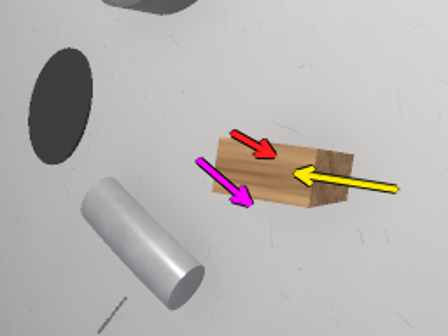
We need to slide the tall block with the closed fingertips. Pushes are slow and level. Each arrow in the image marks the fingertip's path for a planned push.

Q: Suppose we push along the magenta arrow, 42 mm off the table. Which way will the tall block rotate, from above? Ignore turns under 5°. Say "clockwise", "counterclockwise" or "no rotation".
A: counterclockwise
